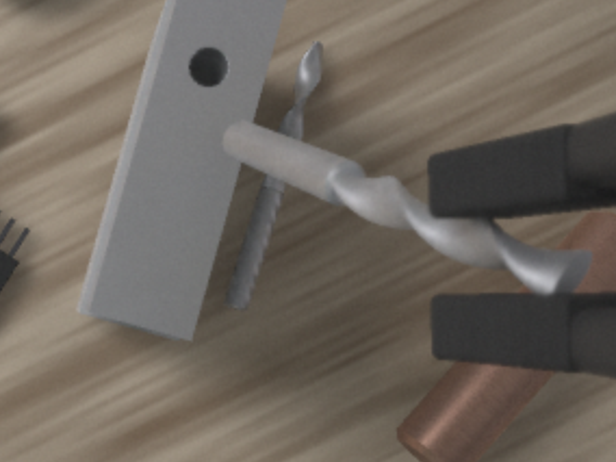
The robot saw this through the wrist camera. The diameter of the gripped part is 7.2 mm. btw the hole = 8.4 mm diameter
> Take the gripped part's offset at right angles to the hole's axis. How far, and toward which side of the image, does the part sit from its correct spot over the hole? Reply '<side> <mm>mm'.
right 1.6mm
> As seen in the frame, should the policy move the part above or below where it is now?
Above
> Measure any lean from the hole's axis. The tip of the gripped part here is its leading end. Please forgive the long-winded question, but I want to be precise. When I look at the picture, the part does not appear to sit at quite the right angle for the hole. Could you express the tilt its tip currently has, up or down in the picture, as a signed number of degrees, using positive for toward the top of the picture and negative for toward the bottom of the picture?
+20°
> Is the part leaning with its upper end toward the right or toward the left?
Its upper end is leaning toward the right.
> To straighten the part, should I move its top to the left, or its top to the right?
Top to the left
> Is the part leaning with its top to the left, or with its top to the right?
Top to the right
